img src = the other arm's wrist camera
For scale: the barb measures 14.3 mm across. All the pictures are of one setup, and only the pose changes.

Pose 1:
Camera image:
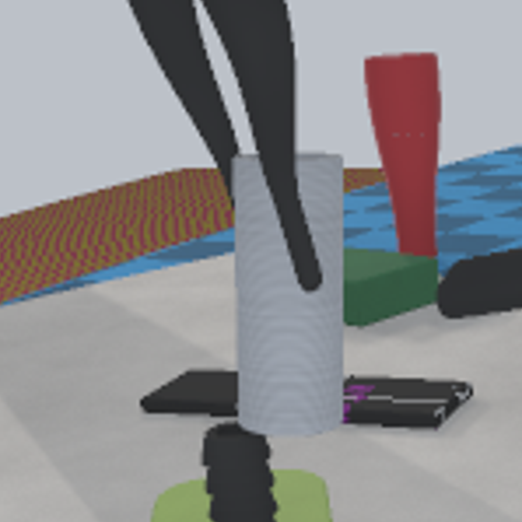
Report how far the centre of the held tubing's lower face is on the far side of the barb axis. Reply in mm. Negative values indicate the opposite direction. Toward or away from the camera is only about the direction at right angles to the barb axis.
-4.5
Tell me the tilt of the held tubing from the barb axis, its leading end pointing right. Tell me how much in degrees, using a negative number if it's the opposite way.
-6
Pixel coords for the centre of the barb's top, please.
[232, 430]

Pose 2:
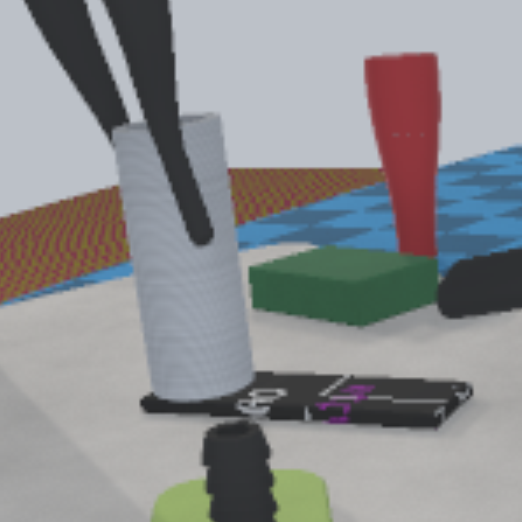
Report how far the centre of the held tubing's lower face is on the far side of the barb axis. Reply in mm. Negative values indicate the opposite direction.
-0.9
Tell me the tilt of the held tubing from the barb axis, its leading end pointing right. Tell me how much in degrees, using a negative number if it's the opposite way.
0
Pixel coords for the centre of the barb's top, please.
[232, 430]

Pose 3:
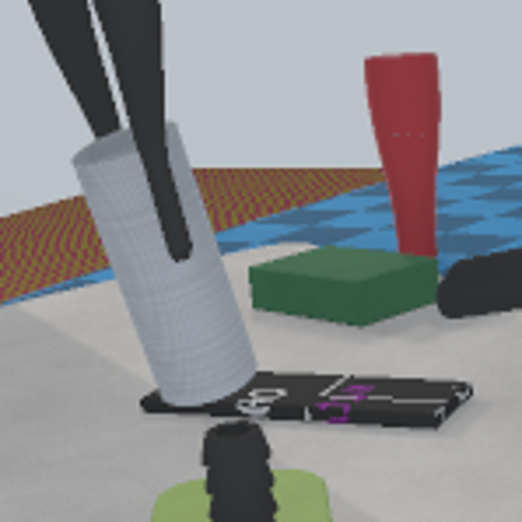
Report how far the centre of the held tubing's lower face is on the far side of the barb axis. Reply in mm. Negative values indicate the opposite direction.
+3.9
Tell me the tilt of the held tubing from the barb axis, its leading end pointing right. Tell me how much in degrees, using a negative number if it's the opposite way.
+11
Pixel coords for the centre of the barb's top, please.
[232, 430]

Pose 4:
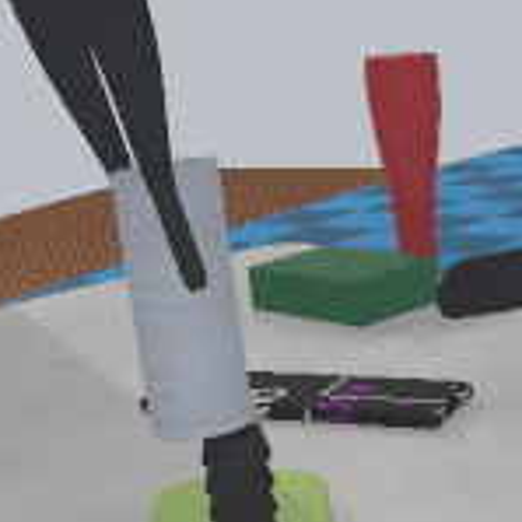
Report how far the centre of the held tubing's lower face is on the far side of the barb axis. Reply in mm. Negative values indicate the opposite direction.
-1.8
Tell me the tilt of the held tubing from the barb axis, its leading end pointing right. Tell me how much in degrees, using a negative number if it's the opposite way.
+1
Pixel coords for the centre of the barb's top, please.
[232, 430]

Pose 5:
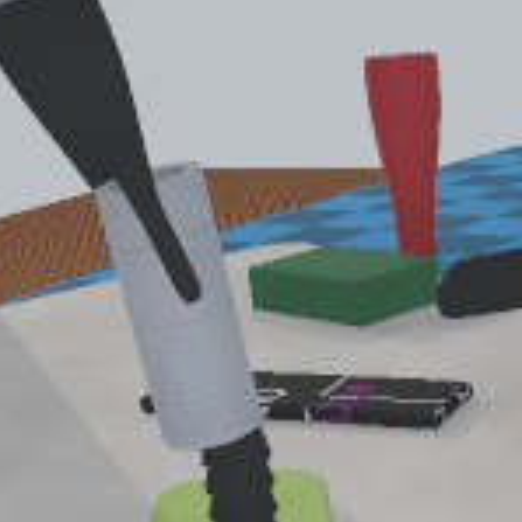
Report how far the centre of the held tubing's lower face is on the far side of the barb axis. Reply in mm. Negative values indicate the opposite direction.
-1.0
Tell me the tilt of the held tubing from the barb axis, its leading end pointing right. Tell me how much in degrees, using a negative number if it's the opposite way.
+6
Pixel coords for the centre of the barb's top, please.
[232, 430]

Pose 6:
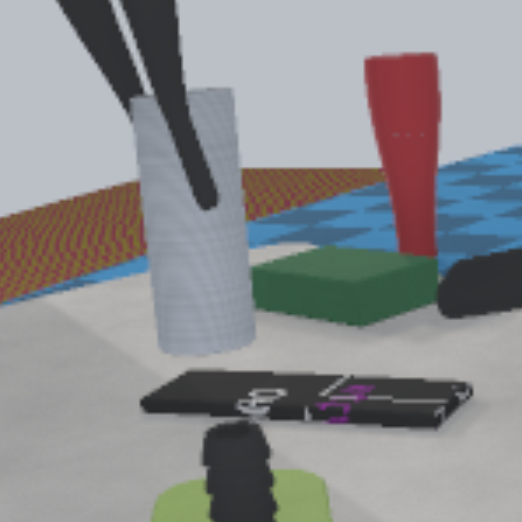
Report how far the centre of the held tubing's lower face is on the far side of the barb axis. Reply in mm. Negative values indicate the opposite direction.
+14.3
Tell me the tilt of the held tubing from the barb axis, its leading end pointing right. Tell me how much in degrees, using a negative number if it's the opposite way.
-1
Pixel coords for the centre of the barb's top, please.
[232, 430]

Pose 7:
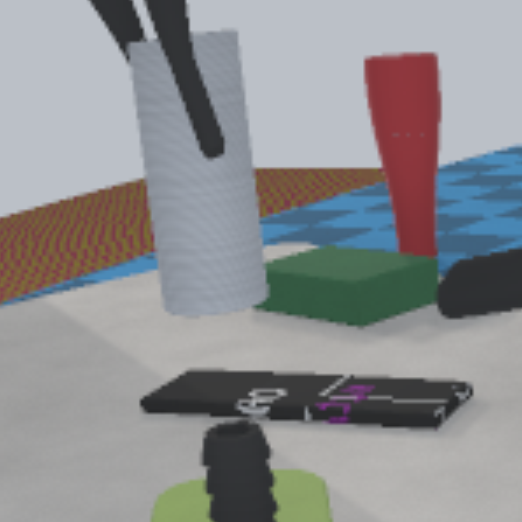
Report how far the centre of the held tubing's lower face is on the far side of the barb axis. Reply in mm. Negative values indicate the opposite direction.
0.0
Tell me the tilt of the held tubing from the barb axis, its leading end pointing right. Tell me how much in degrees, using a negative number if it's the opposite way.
0
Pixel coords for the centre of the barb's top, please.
[232, 430]

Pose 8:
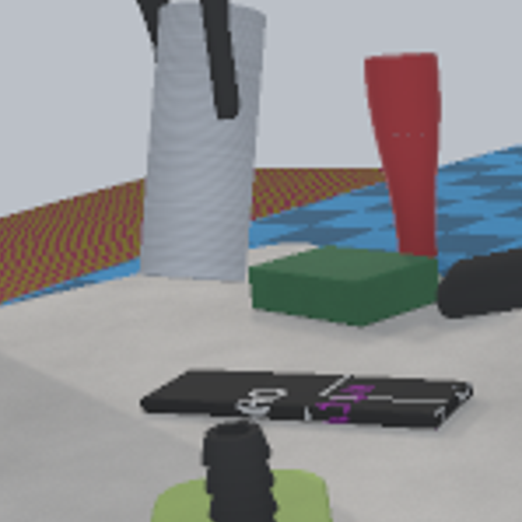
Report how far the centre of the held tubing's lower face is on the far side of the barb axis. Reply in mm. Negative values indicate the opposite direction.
-1.6
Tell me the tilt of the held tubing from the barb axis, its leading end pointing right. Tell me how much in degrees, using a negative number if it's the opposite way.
-12
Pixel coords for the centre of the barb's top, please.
[232, 430]
